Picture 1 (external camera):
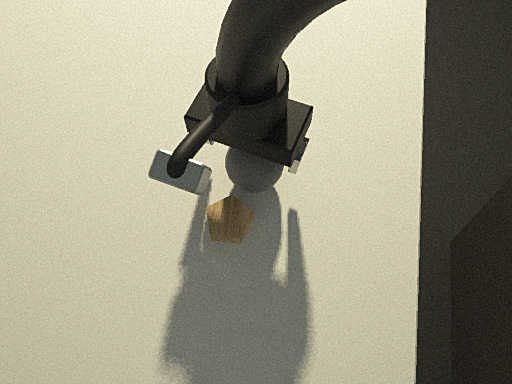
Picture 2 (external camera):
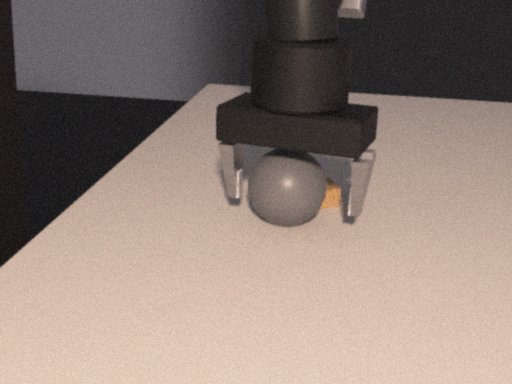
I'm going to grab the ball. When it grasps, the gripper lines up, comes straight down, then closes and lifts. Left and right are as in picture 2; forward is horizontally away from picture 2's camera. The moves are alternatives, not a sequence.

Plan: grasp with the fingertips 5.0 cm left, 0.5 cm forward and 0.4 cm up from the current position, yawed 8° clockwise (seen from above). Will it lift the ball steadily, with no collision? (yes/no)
no

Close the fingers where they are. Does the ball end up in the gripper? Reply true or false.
true
